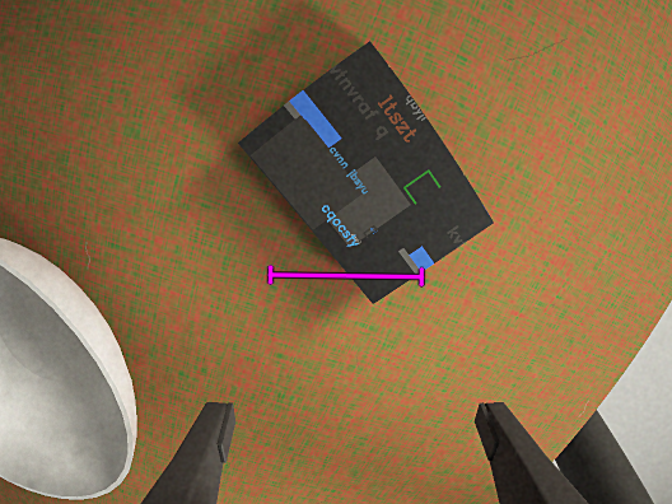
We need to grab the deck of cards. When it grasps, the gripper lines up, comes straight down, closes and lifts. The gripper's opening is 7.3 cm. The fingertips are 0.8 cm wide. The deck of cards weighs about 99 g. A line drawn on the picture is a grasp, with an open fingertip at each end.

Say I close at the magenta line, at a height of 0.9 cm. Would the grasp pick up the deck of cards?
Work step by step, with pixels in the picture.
Open fingertips: [270, 274] and [421, 277]
Way in: clear.
The fingers overlap it by 1.0 cm from their tips.
They meet a corner or a slope.
That's too steep for friction to hold.
Answer: No.
